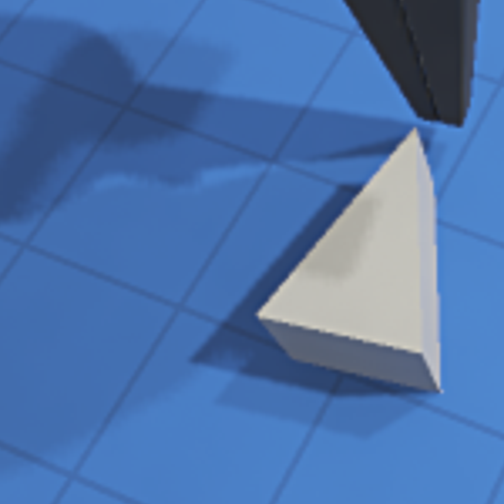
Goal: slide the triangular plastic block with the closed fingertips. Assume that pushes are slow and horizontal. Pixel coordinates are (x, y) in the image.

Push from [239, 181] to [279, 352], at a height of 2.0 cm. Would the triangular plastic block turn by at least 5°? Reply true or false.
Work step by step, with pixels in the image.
In the image, it goes mostly down.
The center of mass is at [378, 286]. Projected to the push's height, it's at [374, 278].
The push's line passes left of the center of mass.
Pushing down, left of the center of mass, turns it counterclockwise.
Answer: true
